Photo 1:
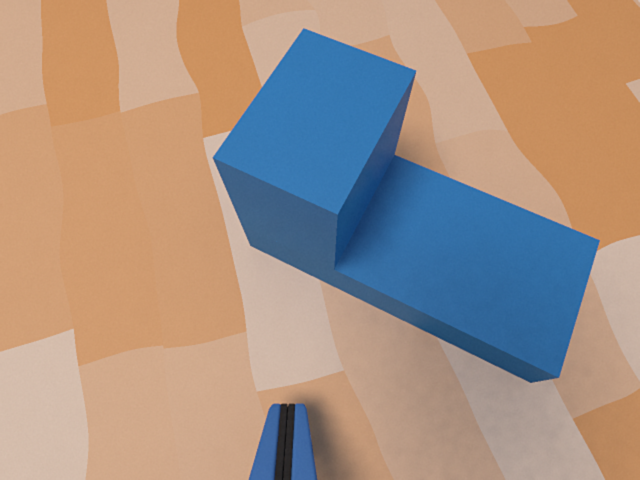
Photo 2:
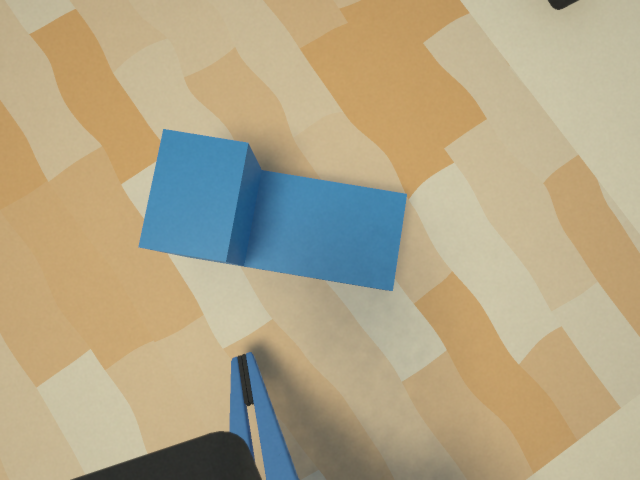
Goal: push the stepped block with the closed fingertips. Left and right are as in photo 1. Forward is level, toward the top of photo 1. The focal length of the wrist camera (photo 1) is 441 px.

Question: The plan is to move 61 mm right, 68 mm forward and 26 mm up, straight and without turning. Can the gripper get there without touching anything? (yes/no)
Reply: yes

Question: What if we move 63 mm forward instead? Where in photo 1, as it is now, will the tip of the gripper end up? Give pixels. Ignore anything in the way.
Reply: (293, 203)

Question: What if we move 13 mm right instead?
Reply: (334, 407)

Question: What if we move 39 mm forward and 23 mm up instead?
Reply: (285, 246)

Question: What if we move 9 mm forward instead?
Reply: (289, 373)
